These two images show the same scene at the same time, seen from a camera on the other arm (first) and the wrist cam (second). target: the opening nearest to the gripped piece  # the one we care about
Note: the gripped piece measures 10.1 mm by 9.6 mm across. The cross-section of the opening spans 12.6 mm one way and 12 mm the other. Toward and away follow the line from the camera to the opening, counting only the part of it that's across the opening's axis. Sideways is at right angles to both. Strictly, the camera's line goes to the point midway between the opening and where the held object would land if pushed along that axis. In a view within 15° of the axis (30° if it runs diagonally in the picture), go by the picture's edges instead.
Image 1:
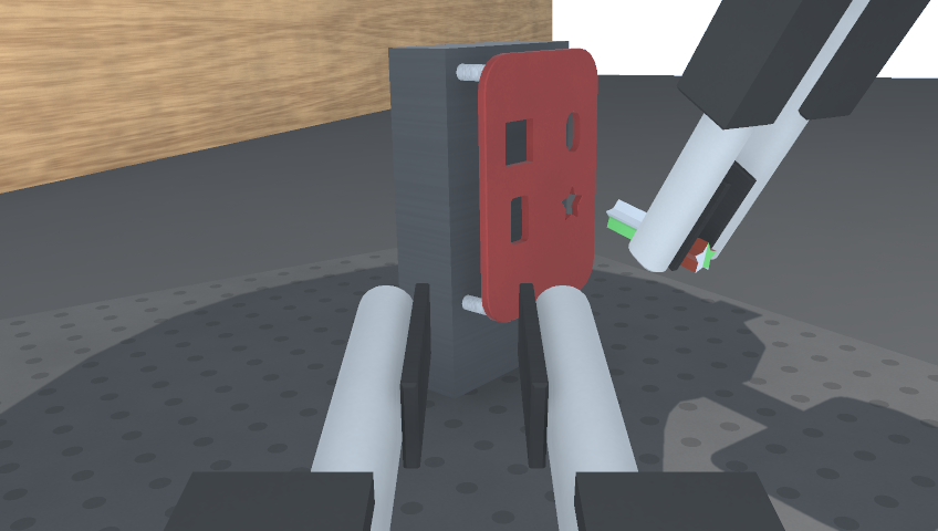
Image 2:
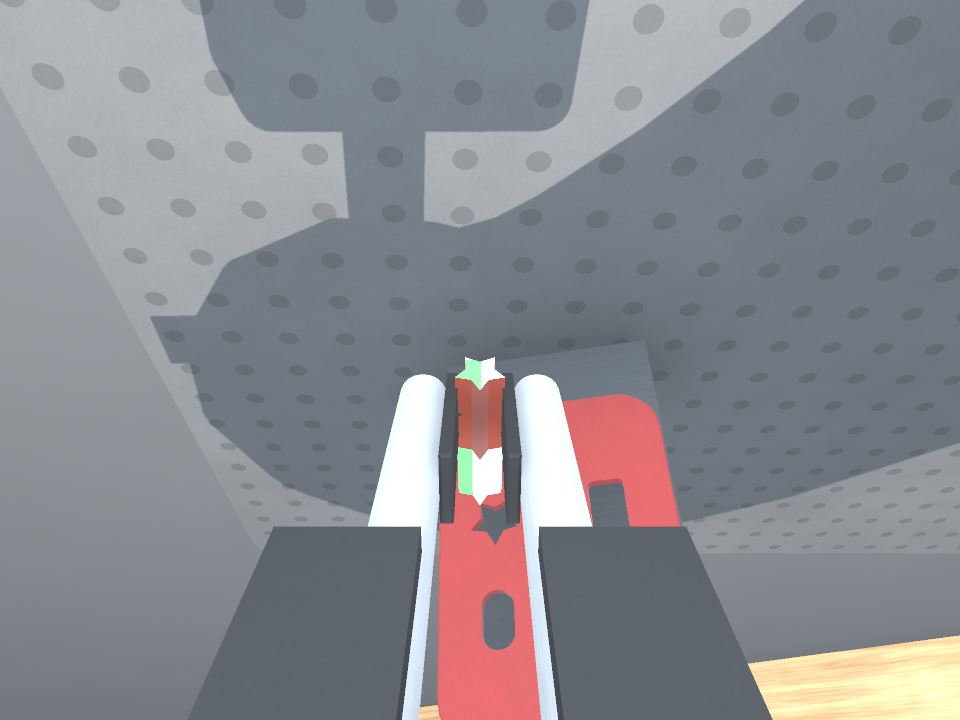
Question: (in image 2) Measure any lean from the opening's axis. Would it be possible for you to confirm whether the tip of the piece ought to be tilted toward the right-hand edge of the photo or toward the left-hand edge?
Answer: It ought to be tilted toward the right-hand edge.
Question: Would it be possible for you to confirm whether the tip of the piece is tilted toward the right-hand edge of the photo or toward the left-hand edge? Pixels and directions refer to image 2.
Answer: It is tilted toward the left-hand edge.
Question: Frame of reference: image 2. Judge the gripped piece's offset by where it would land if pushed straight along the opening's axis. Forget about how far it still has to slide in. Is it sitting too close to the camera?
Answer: No
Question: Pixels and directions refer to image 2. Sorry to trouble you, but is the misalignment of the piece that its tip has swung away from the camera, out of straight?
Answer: No
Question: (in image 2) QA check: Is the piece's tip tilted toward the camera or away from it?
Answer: The tip is tilted 5° toward the camera.
